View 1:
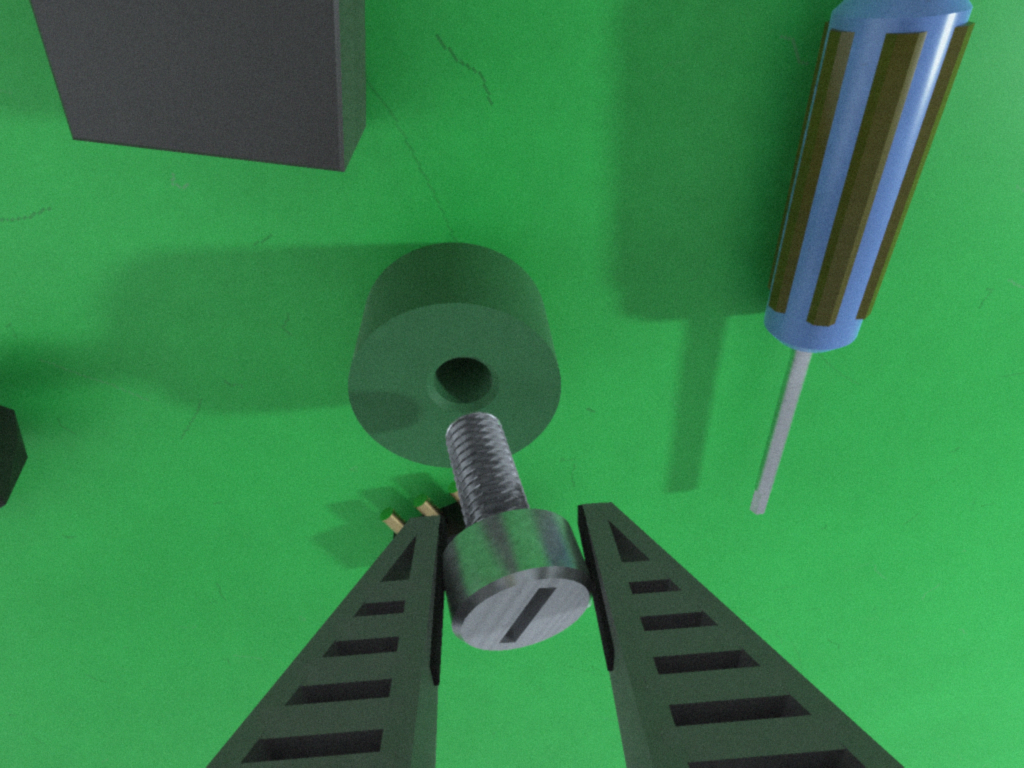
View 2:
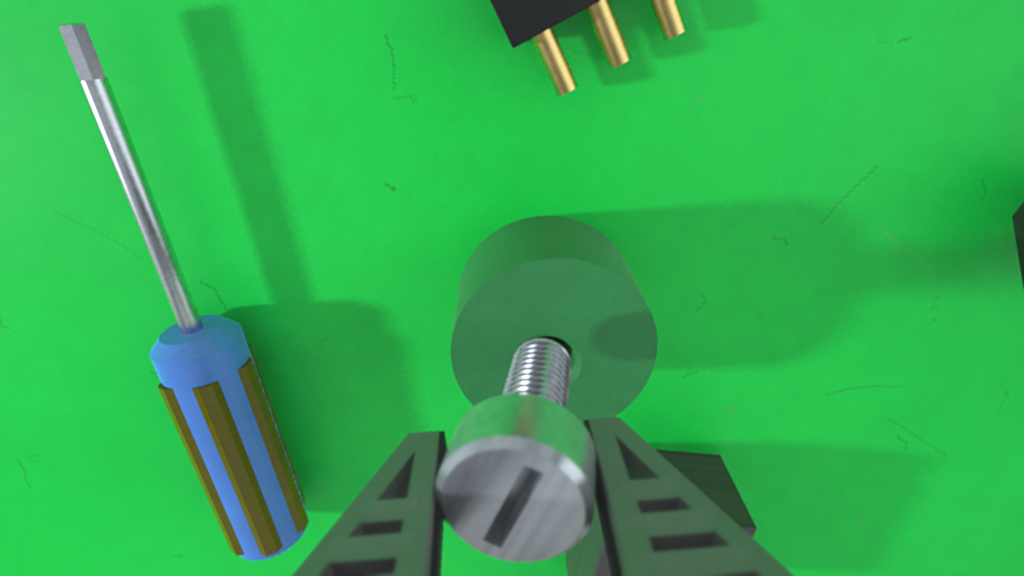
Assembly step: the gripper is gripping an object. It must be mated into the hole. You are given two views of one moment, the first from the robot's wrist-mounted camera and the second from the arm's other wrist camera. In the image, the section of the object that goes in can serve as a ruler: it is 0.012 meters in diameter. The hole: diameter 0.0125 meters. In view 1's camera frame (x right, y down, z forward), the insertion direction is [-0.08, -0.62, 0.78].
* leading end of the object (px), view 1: (473, 431)
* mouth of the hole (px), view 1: (463, 385)
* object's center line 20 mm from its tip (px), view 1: (495, 509)
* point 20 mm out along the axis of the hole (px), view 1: (464, 453)
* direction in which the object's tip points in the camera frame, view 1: [-0.25, -0.64, 0.73]
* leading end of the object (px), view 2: (542, 362)
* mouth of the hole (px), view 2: (547, 364)
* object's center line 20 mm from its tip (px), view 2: (530, 421)
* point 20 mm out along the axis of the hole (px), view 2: (555, 421)
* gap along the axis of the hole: 8 mm
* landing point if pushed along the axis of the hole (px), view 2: (539, 341)
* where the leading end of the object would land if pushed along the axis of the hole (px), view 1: (472, 405)
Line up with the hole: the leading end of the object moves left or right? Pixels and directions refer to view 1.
left
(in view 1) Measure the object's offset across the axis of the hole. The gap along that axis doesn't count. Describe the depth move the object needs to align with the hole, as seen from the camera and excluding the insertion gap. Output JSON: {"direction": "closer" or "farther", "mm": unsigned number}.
{"direction": "closer", "mm": 6}
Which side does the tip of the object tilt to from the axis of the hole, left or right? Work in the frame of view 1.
left
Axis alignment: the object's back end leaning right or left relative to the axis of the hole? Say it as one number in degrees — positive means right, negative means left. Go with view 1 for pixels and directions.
+10
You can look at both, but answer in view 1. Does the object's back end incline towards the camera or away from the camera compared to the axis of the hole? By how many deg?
2° away
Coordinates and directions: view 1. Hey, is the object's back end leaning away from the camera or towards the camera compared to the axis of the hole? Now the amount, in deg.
2° away
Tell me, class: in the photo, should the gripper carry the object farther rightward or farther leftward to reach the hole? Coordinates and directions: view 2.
It should carry it farther rightward.
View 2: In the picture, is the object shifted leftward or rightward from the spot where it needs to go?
It's shifted leftward.
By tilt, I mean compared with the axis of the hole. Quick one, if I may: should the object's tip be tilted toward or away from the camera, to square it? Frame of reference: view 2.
Toward
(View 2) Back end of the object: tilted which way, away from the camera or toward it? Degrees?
Toward the camera, 4°
